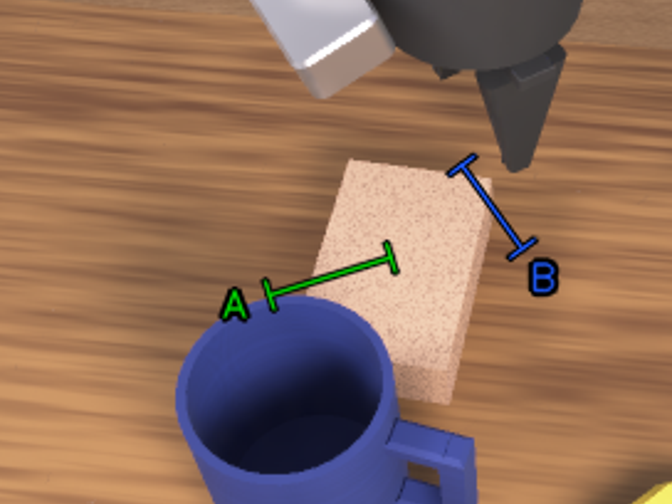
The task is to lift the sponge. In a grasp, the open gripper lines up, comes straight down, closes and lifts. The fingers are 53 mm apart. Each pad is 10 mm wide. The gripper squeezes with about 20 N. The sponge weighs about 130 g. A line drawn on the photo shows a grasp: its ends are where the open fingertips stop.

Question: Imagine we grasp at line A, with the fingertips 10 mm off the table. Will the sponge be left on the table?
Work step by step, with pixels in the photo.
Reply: Open fingertips: [269, 295] and [390, 257]
Way in: a finger hits the sponge at [387, 226].
Answer: Yes
